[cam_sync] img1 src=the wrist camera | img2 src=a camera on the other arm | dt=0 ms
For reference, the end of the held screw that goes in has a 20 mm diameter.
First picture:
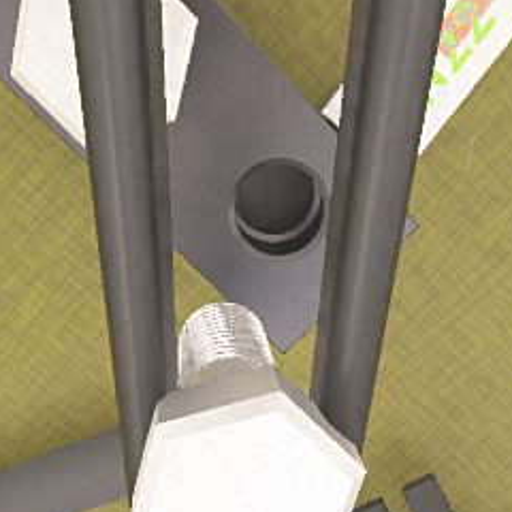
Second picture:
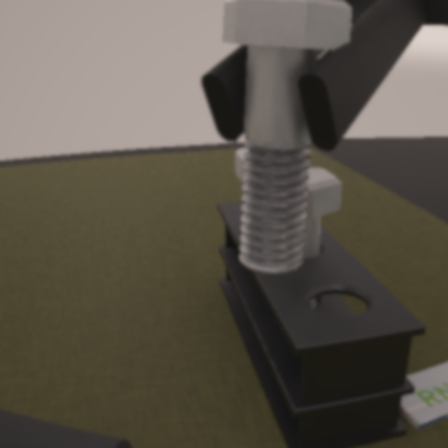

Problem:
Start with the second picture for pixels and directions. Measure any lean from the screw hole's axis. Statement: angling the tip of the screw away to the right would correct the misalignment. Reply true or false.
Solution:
true
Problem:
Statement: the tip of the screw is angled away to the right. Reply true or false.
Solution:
false
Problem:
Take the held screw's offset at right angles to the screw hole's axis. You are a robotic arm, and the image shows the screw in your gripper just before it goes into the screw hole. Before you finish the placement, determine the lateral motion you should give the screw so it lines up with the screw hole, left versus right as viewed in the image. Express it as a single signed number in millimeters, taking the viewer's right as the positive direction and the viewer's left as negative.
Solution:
+22.8 mm
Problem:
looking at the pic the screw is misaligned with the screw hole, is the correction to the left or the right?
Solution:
to the right
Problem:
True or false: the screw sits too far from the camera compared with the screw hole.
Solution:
False
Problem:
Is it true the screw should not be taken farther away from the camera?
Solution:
No
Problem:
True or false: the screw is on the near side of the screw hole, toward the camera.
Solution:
True
